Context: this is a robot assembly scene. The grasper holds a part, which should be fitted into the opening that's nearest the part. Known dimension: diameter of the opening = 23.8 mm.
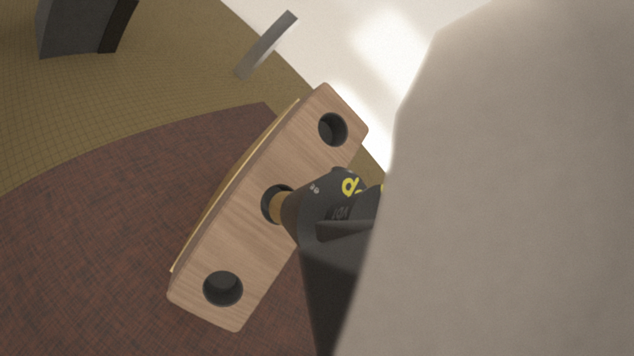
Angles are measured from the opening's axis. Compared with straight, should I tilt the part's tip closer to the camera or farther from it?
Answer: Farther from the camera.
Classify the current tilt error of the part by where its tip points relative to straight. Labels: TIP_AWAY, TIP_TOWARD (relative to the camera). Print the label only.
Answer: TIP_TOWARD
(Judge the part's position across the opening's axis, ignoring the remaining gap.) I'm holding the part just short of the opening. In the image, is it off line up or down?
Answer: down
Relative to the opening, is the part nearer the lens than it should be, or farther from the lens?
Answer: Farther
